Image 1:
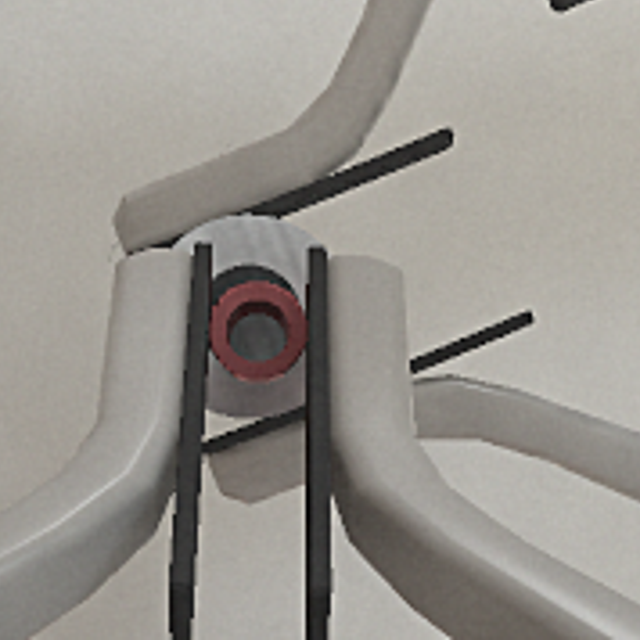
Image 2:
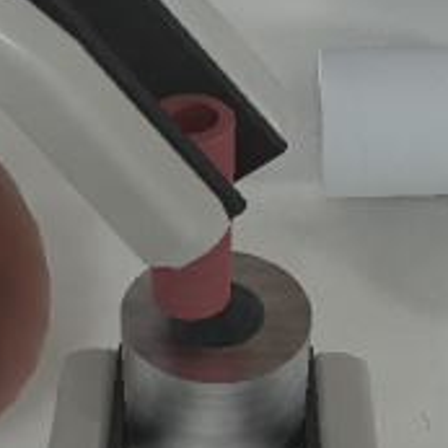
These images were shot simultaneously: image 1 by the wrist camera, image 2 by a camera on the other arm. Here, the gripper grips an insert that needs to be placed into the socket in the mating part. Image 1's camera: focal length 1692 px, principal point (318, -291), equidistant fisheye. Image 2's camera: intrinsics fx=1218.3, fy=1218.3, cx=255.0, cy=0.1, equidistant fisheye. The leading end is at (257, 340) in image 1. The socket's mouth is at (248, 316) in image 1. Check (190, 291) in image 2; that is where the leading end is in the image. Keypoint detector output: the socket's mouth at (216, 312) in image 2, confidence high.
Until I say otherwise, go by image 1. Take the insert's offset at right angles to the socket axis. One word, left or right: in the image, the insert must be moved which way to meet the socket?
left
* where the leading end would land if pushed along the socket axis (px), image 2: (190, 311)
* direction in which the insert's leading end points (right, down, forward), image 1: [-0.03, 0.40, 0.92]
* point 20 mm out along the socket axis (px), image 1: (247, 301)
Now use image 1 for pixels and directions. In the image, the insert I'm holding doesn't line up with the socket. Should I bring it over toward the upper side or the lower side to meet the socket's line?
upper
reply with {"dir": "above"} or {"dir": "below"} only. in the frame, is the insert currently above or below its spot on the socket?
{"dir": "below"}
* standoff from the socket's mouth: 2.5 mm
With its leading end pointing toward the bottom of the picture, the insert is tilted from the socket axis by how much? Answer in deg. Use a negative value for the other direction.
0
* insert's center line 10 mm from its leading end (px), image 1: (257, 335)
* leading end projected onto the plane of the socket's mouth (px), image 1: (257, 342)
